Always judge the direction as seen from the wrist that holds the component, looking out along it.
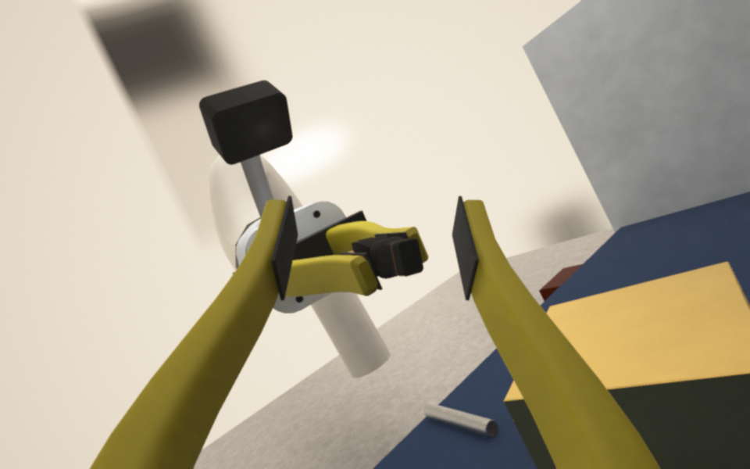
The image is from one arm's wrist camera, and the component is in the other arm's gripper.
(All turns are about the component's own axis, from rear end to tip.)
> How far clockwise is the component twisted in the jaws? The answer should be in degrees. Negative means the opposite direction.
-14
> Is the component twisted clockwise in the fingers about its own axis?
no
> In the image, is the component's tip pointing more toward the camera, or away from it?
toward
